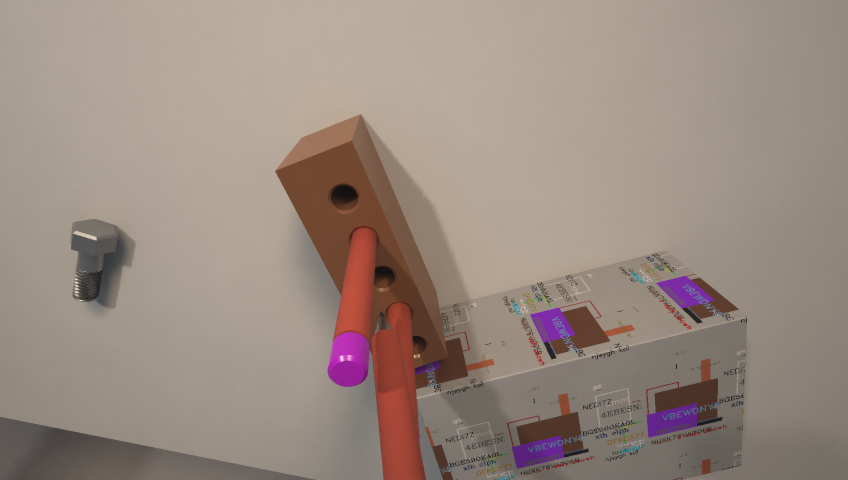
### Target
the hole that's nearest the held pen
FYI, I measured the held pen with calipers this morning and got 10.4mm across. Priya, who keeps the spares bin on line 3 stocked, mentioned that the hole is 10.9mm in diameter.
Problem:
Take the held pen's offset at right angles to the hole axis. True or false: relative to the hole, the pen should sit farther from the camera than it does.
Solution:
False
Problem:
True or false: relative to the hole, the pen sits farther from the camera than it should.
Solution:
True
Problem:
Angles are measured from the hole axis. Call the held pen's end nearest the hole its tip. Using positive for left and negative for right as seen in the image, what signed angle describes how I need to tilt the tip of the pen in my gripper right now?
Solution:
-5°
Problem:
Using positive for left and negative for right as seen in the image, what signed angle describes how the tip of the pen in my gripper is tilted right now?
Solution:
5°
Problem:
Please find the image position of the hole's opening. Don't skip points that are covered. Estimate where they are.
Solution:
(382, 278)
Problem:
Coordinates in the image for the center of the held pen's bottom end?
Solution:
(381, 312)
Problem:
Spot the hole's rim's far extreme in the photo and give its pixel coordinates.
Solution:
(382, 289)
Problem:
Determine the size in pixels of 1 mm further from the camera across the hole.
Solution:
2.0
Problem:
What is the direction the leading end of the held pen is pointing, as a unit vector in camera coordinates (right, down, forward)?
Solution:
[-0.16, -0.40, 0.90]
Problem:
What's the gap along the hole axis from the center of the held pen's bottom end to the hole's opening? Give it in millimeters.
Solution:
21.9 mm
